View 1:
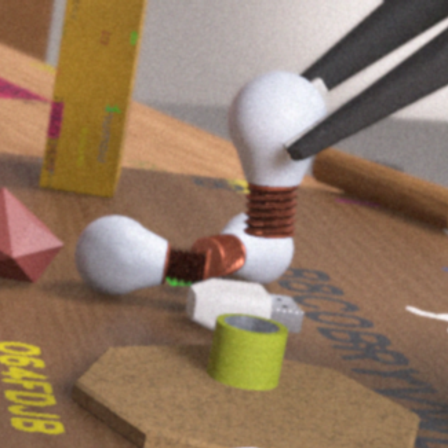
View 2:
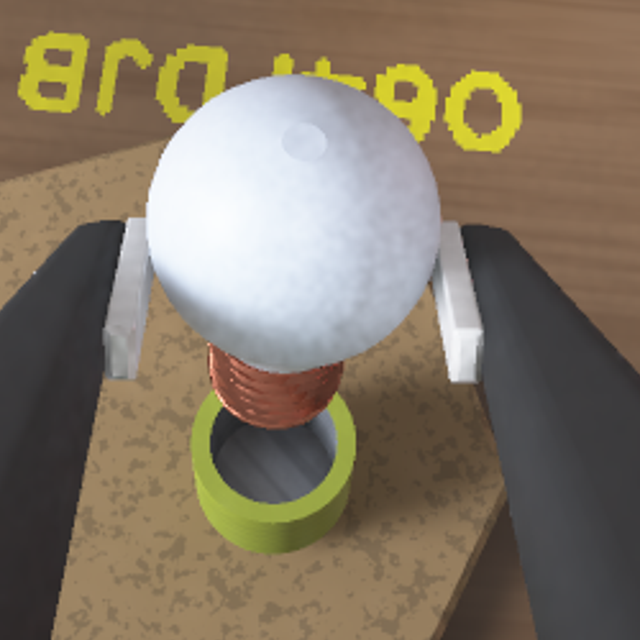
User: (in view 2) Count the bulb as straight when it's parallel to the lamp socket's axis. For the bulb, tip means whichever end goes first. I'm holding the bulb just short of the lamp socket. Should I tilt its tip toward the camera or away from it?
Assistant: Away from the camera.
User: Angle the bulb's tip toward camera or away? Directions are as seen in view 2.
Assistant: away
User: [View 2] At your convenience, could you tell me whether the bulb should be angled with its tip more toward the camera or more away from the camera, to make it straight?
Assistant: Away
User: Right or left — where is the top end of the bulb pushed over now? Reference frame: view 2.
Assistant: It is pushed over to the right.
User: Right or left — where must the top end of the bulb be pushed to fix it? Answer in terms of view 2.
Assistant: It must be pushed to the left.
